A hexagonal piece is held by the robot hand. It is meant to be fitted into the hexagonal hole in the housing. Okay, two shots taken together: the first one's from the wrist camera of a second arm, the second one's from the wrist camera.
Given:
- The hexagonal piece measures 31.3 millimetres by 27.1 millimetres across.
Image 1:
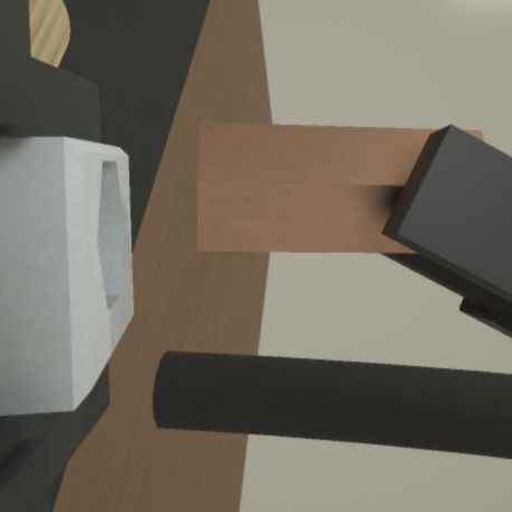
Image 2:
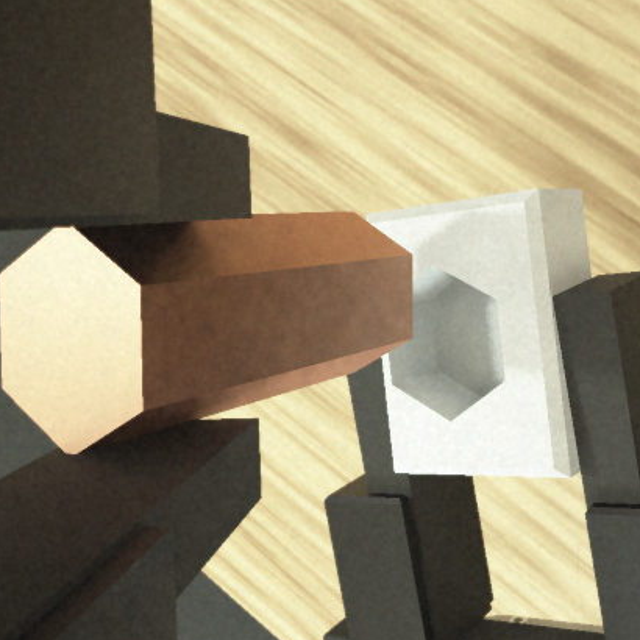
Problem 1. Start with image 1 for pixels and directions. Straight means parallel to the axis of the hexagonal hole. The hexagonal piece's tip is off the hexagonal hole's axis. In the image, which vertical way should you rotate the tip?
Down
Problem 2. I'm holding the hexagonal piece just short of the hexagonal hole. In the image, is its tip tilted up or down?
Up
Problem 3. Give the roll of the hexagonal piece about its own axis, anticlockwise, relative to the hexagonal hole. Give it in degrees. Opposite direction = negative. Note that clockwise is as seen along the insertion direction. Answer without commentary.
-7.9
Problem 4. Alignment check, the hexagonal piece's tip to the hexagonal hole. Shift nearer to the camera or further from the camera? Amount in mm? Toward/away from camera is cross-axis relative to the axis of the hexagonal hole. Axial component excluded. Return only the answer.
nearer, 12 mm
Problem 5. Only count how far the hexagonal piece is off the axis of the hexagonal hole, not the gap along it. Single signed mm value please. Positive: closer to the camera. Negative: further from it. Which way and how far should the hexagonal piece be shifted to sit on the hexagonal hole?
12
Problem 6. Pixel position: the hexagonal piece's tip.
[200, 189]
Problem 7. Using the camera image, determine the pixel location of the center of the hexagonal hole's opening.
[112, 232]
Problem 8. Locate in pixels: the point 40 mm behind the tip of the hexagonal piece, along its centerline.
[377, 192]
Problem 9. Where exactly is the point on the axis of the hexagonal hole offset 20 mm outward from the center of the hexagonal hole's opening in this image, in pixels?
[214, 228]
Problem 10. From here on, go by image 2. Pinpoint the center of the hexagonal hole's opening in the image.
[441, 343]
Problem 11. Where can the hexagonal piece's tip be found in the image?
[353, 292]
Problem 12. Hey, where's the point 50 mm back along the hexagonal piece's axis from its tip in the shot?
[140, 327]
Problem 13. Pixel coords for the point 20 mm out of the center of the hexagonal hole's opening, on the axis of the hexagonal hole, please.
[382, 358]
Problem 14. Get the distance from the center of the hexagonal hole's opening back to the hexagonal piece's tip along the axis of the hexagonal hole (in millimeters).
17 mm
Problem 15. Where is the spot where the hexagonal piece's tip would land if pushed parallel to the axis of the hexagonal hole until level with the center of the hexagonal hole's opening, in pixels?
[406, 284]
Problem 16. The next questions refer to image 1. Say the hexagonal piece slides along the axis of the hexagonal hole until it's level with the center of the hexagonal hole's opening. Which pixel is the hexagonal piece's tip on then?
[120, 192]
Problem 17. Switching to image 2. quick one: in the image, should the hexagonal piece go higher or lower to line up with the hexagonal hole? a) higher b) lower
b
